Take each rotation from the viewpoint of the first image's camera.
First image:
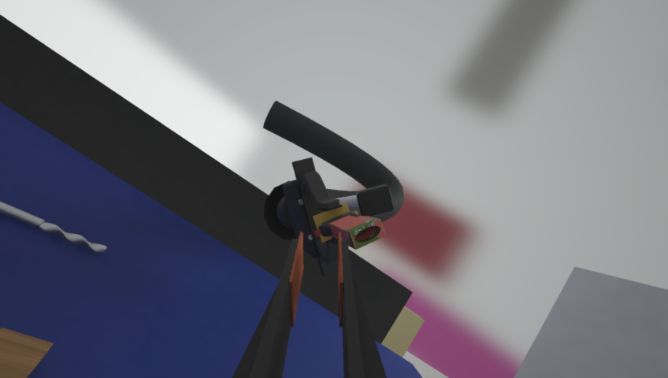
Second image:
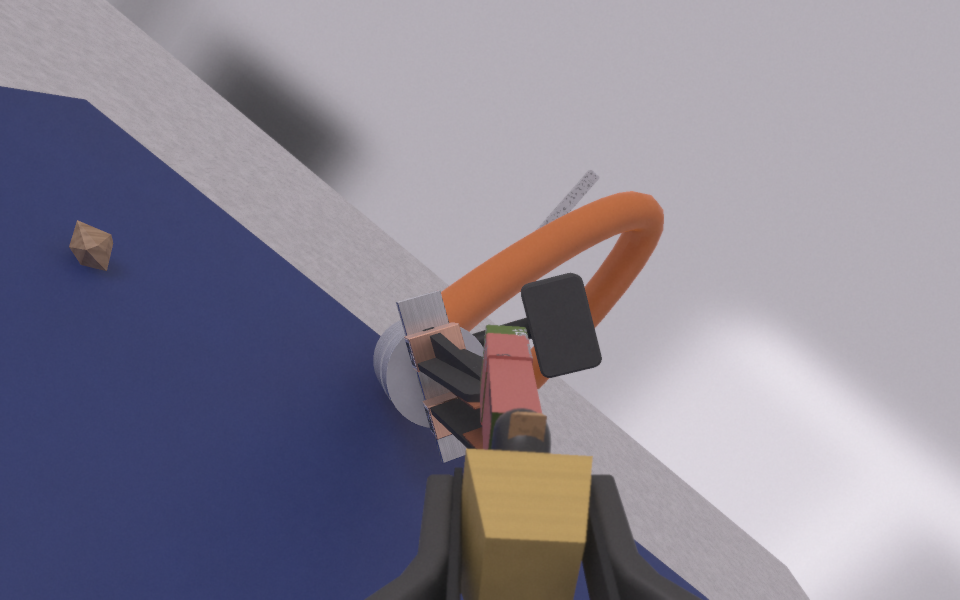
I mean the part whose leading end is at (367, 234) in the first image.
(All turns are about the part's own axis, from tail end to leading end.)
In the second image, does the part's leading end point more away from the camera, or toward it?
Away
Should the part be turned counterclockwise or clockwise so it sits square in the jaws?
Clockwise
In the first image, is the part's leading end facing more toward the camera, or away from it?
Toward
